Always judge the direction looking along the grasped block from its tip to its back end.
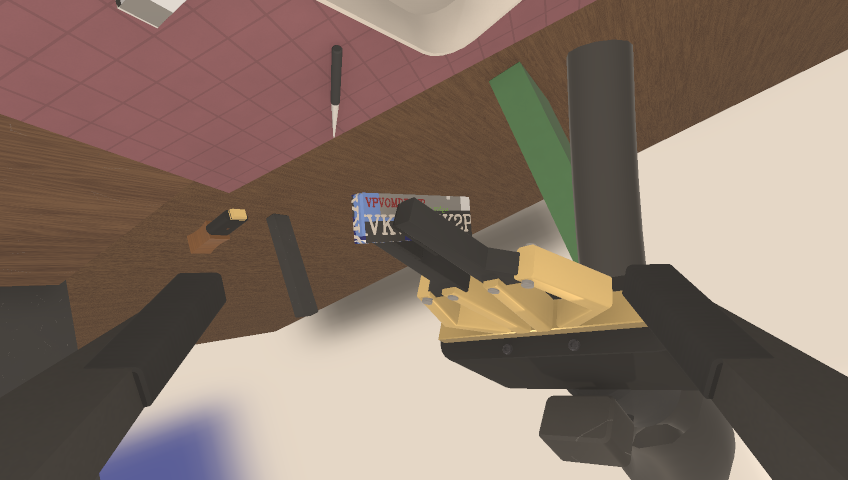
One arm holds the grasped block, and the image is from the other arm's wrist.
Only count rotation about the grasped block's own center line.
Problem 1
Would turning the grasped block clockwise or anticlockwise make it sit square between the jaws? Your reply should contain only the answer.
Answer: anticlockwise
